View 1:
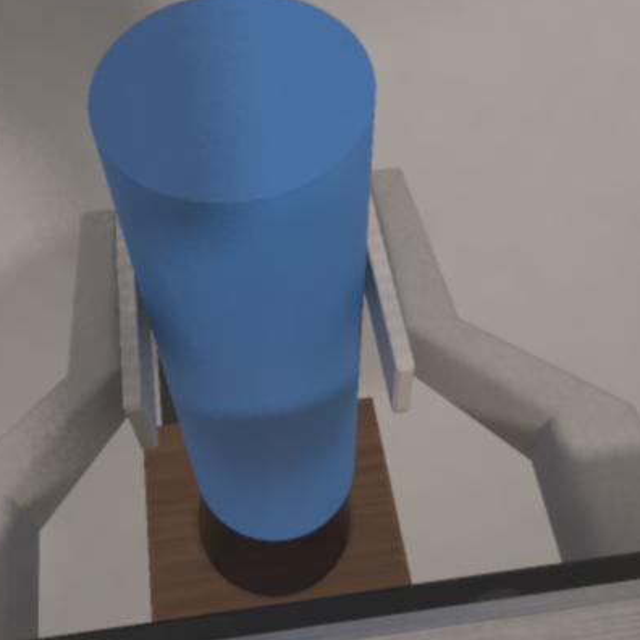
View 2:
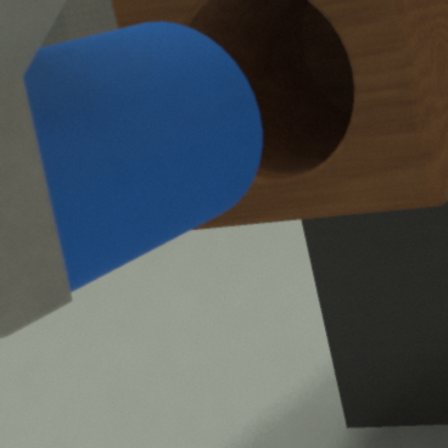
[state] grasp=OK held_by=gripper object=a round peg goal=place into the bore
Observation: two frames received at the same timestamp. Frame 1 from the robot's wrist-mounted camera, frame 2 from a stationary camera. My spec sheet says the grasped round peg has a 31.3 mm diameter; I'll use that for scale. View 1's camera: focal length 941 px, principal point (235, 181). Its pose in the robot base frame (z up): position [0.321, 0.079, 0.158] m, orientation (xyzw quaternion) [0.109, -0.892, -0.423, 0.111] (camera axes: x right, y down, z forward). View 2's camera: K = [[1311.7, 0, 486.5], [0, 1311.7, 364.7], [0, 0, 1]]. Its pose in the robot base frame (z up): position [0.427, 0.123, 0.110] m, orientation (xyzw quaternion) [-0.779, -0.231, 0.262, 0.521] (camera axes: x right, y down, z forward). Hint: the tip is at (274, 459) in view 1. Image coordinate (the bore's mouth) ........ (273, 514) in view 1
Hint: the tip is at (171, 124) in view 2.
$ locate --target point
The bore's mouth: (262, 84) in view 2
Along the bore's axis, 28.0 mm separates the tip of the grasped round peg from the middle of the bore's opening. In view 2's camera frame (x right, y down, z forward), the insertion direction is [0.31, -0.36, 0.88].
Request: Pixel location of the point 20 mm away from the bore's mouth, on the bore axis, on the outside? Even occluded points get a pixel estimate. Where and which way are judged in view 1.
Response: (268, 481)
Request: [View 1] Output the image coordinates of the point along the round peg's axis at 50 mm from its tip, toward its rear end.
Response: (259, 337)
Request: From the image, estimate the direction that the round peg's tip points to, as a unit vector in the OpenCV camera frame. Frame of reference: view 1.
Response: [0.08, 0.61, 0.79]
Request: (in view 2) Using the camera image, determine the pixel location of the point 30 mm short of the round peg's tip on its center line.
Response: (55, 168)
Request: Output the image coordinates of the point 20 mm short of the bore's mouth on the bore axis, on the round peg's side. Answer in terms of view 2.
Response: (205, 105)
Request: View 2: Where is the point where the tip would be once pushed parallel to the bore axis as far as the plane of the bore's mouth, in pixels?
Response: (255, 93)
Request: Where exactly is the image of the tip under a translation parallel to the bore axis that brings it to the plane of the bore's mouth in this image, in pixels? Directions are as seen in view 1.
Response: (280, 507)
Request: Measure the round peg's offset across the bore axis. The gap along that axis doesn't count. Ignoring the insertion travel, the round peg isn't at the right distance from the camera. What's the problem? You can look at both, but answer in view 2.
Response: It's too far from the camera.
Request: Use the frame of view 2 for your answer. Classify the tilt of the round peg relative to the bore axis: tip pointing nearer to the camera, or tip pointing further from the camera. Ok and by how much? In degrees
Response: Nearer, 0.5 deg
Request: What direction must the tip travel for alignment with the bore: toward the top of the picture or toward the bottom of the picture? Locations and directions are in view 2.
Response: Up
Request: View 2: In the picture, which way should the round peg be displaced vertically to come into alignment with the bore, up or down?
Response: Up
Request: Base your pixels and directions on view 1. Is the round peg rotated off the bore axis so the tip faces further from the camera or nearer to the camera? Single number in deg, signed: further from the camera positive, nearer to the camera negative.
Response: 0.0
